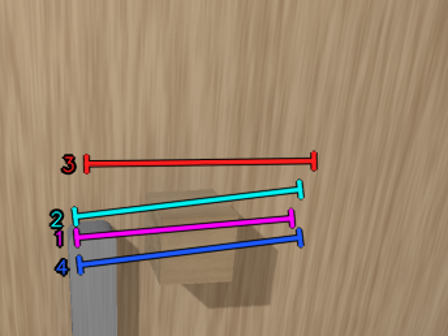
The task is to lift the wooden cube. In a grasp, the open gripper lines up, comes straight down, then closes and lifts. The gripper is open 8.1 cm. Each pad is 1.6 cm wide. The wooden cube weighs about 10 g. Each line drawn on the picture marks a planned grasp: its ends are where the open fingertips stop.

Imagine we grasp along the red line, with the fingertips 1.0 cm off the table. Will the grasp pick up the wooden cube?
No.
